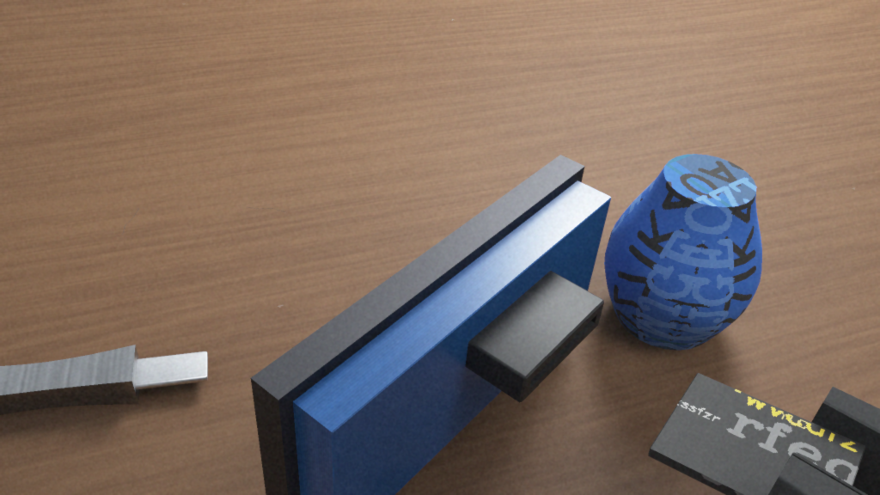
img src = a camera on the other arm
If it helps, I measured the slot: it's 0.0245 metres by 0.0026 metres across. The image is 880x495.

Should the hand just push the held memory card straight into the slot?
No. Swing the held memory card's back end 6° down in the image, pivoting on its leading end. Turn it 2° counterclockwise, as seen from its back end. Move the held memory card 0.6 mm down in the image and 1.9 mm toward the camera. Then push it straight in.
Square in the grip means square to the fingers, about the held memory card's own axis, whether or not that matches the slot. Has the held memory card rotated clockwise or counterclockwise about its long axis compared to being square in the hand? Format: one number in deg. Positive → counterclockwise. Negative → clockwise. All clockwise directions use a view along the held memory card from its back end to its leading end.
17
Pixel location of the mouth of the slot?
(564, 350)
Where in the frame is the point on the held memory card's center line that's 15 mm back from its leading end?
(751, 448)
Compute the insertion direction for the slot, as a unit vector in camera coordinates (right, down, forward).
[-0.77, -0.45, 0.46]
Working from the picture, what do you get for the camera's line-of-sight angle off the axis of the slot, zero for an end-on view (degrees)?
74
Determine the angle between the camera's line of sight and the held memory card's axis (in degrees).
82
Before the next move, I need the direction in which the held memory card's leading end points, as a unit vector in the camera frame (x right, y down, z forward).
[-0.82, -0.35, 0.46]
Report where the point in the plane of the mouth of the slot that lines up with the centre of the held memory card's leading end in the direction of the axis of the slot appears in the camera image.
(568, 348)
